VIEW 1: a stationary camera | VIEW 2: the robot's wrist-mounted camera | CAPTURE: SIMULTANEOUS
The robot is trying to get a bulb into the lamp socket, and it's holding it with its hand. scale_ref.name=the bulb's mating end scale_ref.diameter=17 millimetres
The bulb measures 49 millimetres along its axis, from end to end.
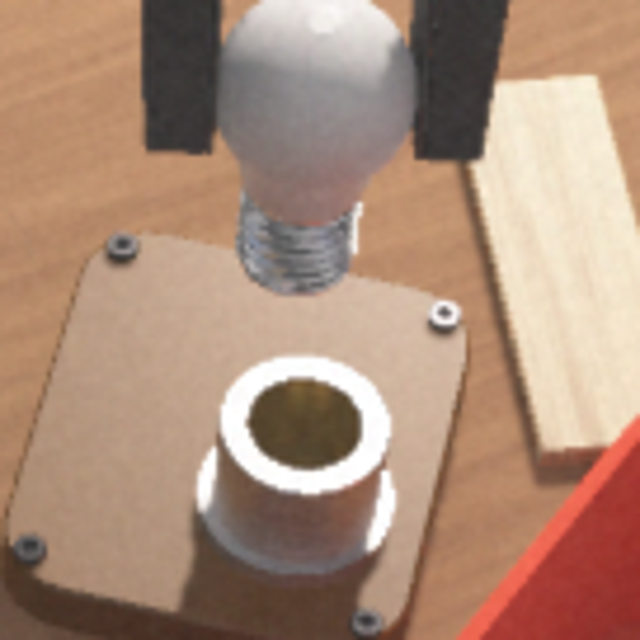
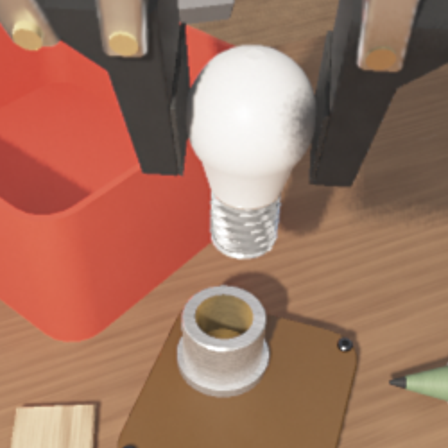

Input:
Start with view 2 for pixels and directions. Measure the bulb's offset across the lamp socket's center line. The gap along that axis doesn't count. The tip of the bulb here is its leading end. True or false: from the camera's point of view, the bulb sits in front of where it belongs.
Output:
True
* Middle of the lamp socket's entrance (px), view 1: [305, 423]
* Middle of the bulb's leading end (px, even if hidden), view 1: [294, 253]
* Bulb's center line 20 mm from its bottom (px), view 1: [305, 162]
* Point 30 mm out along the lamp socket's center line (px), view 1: [322, 296]
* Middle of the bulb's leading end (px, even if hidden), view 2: [243, 237]
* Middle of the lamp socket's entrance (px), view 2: [224, 316]
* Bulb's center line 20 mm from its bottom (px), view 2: [247, 173]
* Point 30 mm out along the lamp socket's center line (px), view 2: [226, 243]
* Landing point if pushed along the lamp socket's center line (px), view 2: [237, 325]
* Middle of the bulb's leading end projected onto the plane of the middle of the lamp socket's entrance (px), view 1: [275, 405]
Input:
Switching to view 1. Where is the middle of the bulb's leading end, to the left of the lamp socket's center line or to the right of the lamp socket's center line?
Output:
Left
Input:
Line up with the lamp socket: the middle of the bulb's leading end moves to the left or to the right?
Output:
Right
